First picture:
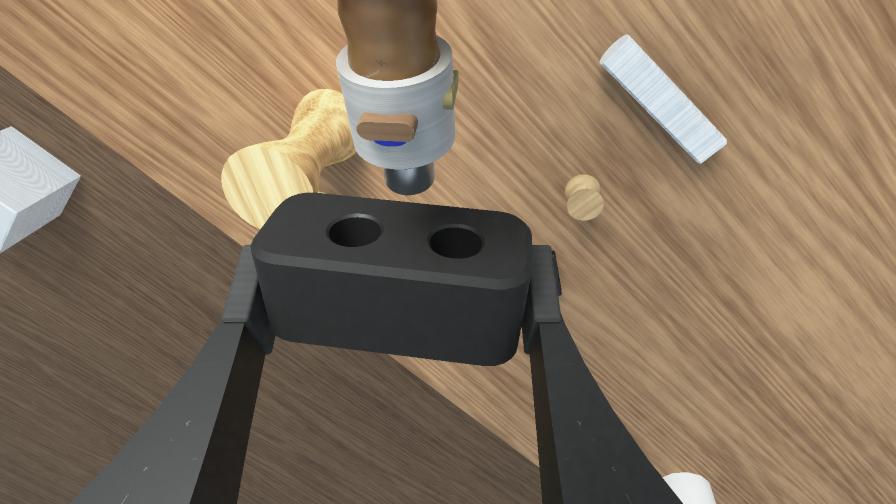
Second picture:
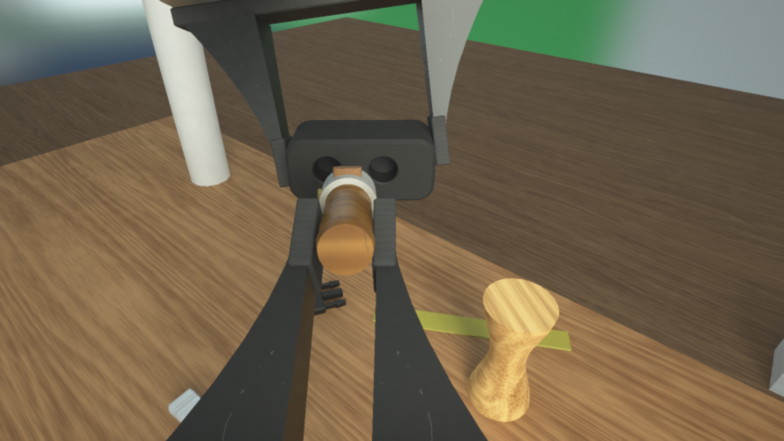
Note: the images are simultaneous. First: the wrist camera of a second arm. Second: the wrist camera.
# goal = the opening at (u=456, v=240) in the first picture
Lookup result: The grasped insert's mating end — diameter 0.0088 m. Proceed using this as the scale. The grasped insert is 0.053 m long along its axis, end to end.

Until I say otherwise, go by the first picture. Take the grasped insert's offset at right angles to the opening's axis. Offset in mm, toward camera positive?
-1 mm
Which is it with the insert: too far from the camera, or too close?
Too far from the camera, 1 mm.
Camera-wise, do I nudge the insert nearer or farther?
nearer
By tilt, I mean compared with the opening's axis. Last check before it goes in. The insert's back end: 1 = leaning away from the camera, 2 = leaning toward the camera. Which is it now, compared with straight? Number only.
2
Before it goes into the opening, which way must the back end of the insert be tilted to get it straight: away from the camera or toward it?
The back end must be tilted 11° away from the camera.
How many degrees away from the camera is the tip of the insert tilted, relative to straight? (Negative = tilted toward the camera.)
11°
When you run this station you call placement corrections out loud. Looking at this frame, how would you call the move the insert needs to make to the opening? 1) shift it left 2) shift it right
2
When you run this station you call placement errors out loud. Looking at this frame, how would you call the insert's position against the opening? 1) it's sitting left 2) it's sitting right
1
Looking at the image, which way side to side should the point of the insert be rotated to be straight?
Left
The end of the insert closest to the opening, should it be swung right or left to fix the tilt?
It should be swung left.
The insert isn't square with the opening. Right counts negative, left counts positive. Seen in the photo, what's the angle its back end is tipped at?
5°
